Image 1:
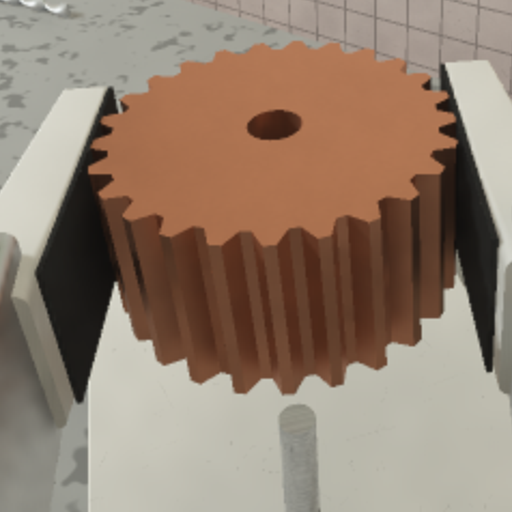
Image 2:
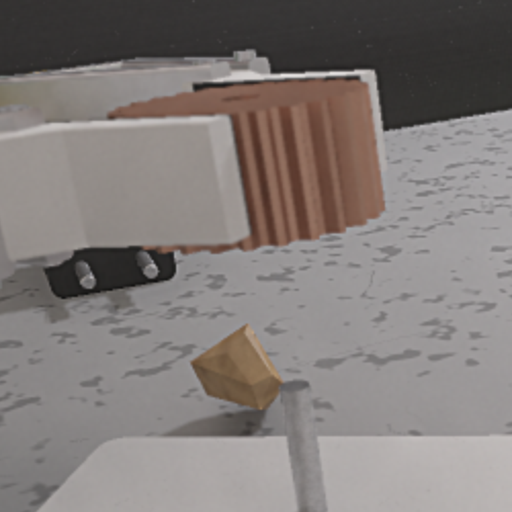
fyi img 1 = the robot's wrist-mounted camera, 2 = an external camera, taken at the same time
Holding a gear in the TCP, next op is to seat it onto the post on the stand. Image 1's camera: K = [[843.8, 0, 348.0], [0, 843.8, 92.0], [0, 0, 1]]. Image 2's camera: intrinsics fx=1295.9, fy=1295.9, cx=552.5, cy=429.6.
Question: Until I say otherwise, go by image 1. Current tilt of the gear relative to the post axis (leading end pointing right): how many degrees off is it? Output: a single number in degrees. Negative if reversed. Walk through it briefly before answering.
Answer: Leading end at (290, 260)
20 mm back along its center line: (276, 138)
If it were straight, that would be at (282, 133)
The difference has a component of 7.0 px left
At about 8.05 px/mm, that's 7.0 / 8.05 = 0.9 mm
Its top leans asin(0.9 / 20) = 3° that way, so its leading end points right
So: 3
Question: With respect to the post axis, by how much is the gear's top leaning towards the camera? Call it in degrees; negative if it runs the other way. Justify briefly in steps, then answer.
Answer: If it were straight, the gear would be seen about 51° from end-on
It's seen about 49° from end-on
Its top leans 51 - 49 = 2° towards the camera, so its leading end points away from the camera
So: 2
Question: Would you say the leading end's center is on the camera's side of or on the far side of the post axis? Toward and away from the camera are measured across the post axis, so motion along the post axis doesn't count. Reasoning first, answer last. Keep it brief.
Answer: Image 1: leading end at (290, 260), post at (297, 418)
Image 2: leading end at (261, 222), post at (294, 385)
Let g be the gap along the axis, d the offset away from image 1's camera, and s the offset to the right in image 1
s ≈ 0.4 mm
In image 1 it looks 20.1 mm out along the axis: 0.66 g + 0.75 d = 20.1
In image 2 it looks 30.0 mm out along the axis: 0.93 g - 0.18 d - 0.33 s = 30.0
Solving: g = 32.1 mm, d = -1.5 mm
So: camera's side
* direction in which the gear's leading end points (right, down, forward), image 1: [0.05, 0.86, 0.51]
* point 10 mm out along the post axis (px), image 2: (287, 336)
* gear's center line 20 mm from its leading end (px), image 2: (242, 109)
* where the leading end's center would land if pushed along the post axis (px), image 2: (286, 386)
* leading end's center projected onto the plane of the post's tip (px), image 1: (299, 426)
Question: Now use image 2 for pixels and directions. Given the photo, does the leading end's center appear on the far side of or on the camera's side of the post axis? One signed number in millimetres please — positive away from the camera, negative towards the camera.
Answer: 0.4
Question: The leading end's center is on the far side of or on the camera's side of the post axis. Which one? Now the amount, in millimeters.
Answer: far side, 0.4 mm
